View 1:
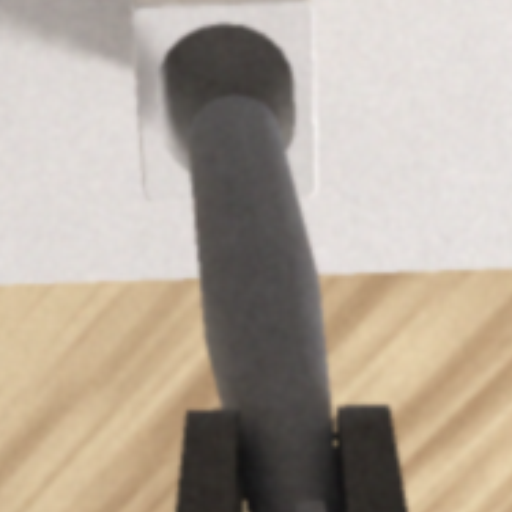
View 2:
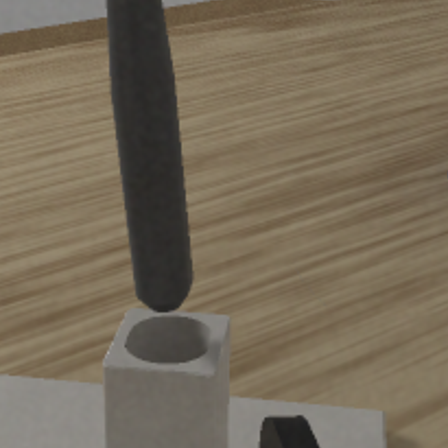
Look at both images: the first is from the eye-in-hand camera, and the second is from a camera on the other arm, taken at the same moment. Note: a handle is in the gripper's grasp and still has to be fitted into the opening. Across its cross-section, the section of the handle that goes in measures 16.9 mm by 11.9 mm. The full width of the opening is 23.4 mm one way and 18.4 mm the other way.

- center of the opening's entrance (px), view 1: (226, 105)
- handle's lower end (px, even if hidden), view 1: (234, 148)
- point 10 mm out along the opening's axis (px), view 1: (225, 137)
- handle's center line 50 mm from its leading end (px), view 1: (262, 312)
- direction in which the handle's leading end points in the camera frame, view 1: [-0.07, -0.33, 0.94]
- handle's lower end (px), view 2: (166, 300)
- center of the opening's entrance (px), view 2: (169, 338)
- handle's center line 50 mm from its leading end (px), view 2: (142, 83)
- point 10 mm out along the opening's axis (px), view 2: (168, 297)
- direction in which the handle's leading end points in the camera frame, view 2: [0.14, 0.88, 0.45]
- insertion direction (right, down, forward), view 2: [0.04, 0.93, 0.38]
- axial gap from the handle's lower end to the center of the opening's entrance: 8 mm
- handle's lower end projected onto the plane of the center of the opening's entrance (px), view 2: (166, 333)
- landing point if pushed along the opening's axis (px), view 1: (234, 122)
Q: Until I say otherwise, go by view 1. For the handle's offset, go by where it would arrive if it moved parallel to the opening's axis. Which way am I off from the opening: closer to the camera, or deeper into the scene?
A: Deeper into the scene.
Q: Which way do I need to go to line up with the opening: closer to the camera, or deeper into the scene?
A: Closer to the camera.
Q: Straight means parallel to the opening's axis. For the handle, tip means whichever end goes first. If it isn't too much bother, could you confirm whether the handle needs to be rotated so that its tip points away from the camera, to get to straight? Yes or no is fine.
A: No
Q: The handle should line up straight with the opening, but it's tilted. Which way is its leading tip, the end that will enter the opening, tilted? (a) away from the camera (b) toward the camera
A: a
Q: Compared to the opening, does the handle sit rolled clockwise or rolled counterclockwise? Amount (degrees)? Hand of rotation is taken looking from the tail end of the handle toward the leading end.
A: counterclockwise, 1 degree
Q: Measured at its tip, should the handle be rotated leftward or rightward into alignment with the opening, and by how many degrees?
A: Rightward, 4°
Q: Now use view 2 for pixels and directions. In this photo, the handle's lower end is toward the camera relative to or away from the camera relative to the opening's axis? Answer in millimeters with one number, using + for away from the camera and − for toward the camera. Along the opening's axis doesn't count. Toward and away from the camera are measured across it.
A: 3
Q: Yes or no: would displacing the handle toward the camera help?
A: Yes
